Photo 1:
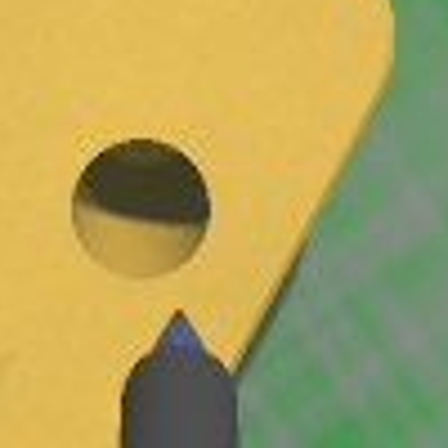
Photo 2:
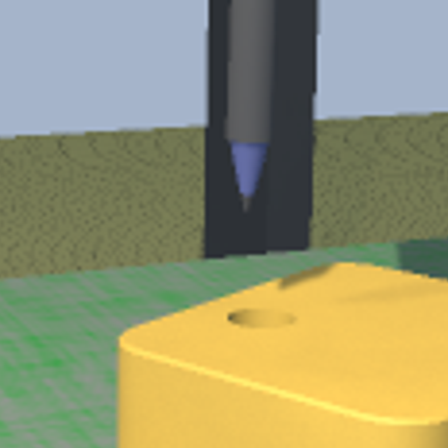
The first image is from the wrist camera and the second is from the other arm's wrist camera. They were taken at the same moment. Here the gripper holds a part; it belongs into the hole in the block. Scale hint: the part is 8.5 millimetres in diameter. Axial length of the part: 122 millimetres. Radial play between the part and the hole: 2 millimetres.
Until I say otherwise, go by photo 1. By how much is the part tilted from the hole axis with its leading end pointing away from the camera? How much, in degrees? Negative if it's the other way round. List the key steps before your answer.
If it were straight, the part would be seen about 24° from end-on
It's seen about 26° from end-on
Its back end leans 26 - 24 = 2° farther from the camera, so its leading end points closer to the camera
=> -2
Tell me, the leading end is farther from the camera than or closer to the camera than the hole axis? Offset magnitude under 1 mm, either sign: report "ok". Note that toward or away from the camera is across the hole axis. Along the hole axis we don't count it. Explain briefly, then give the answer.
Photo 1: leading end at (179,314), hole at (140,209)
Photo 2: leading end at (246,211), hole at (261,318)
Let g be the gap along the axis, d the offset away from photo 1's camera, and s the offset to the right in photo 1
s ≈ 3.3 mm
In photo 1 it looks 7.7 mm out along the axis: 0.36 g + 0.93 d - 0.02 s = 7.7
In photo 2 it looks 19.4 mm out along the axis: 0.96 g + 0.29 d + 0.04 s = 19.4
Solving: g = 19.9 mm, d = 0.7 mm
=> ok
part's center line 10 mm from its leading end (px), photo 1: (179,378)
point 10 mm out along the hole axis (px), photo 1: (139,255)
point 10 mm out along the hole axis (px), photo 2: (262,265)
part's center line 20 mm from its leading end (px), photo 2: (250,102)
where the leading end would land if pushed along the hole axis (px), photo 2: (244,315)
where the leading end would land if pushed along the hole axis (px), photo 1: (177,215)
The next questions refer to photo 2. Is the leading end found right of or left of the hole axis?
left
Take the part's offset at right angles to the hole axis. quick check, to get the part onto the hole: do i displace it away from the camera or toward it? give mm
toward the camera, 1.0 mm
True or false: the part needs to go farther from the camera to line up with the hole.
False
